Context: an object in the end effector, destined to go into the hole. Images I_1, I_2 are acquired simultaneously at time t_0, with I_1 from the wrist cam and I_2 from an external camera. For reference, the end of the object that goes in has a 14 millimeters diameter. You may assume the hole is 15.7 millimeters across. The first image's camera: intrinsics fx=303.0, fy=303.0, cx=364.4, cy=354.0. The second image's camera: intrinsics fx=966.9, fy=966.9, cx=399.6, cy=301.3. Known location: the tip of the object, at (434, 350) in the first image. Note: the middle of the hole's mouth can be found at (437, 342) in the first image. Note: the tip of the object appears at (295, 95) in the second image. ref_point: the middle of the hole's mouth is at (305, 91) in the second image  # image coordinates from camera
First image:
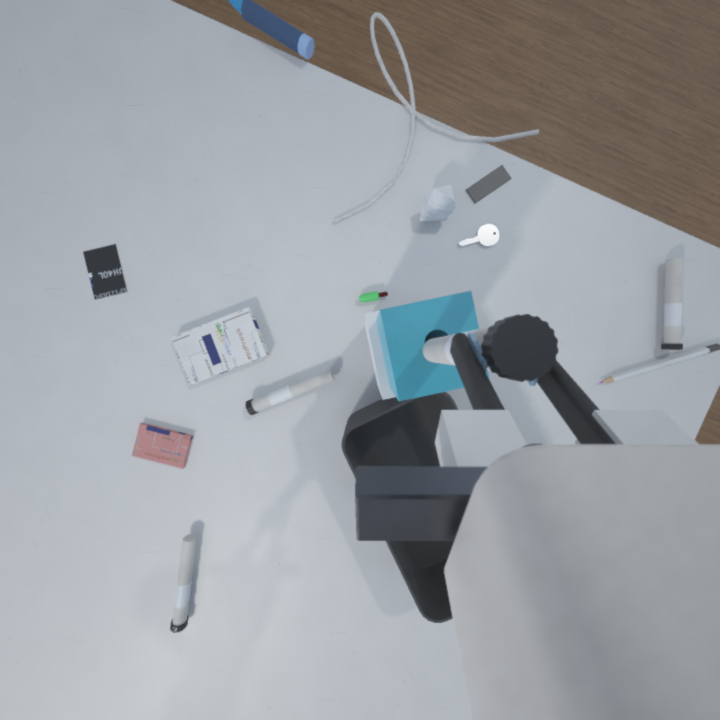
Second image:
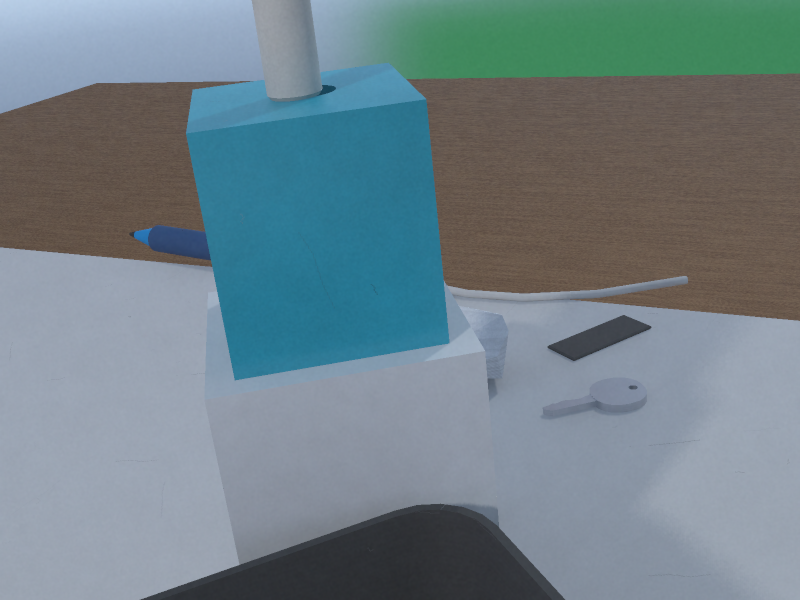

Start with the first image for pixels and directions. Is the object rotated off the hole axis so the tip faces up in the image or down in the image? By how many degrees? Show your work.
Tip at (434, 350)
50 mm back along its center line: (460, 349)
If it were straight, that would be at (460, 349)
The difference has a component of 0.0 px up in the image
At about 2.34 px/mm, that's 0.0 / 2.34 = 0.0 mm
Its tail end leans asin(0.0 / 50) = 0° that way
Answer: 0 degrees
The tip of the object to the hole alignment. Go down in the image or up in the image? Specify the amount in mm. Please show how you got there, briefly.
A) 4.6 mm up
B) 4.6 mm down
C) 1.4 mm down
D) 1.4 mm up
Tip at (434, 350), hole at (437, 342)
Gap along the axis ≈ 0.1 mm
Pushed straight in, it lands at (434, 350)
Its miss has a component of 7.8 px down in the image
Scale that way ≈ 1.68 px/mm
Offset = 7.8 / 1.68 = 4.6 mm
Answer: A
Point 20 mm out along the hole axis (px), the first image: (446, 341)
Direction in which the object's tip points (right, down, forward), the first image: [0.00, -0.01, 1.00]
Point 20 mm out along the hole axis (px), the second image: (294, 11)
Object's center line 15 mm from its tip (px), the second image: (286, 34)
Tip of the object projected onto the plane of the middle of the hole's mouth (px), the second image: (295, 96)
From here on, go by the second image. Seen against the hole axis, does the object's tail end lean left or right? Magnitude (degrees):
0 degrees
